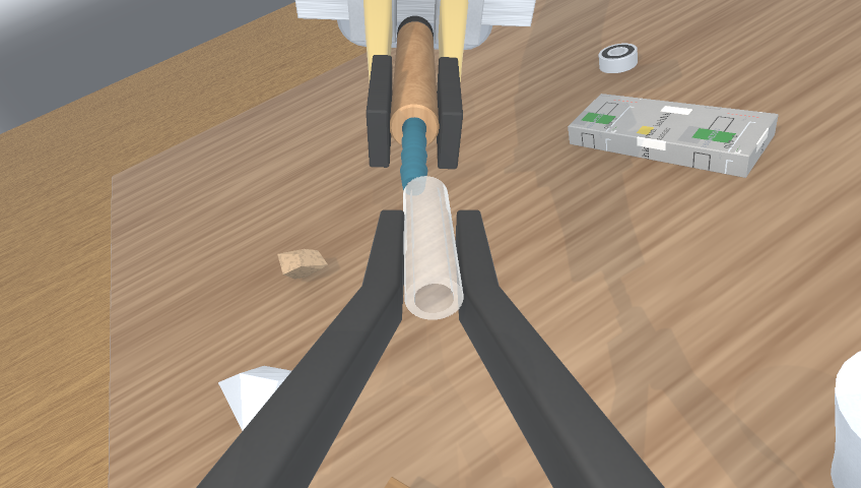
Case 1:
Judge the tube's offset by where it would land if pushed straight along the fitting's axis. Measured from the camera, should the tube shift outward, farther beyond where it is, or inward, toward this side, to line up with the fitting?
Inward

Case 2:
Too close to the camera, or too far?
Too far.

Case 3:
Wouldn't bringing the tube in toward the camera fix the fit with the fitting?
Yes

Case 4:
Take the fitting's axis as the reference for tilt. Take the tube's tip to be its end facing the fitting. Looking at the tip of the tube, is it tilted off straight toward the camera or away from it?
Away

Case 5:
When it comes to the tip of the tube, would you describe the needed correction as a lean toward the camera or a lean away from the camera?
Toward

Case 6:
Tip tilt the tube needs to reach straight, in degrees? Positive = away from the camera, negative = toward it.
-4.2°

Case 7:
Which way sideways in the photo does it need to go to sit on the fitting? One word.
left

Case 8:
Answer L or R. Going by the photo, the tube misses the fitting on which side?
R

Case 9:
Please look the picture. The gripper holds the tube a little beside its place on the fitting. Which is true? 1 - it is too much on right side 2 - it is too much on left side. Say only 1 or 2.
1

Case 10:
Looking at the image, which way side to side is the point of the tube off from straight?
Left
